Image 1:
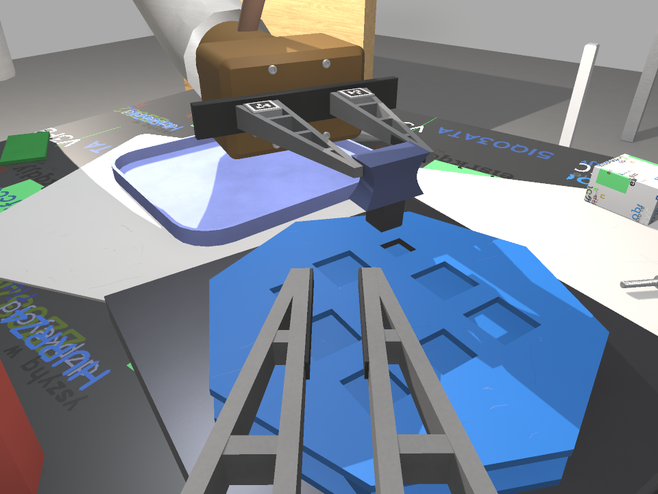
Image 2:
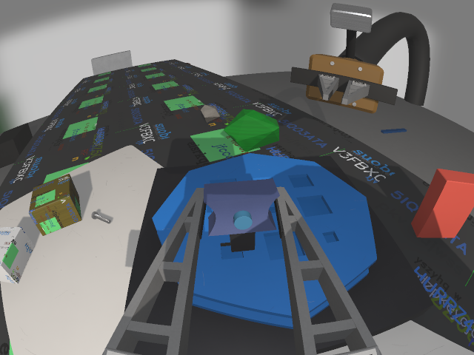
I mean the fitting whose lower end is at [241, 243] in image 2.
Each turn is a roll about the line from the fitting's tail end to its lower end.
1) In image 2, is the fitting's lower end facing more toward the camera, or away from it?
Away
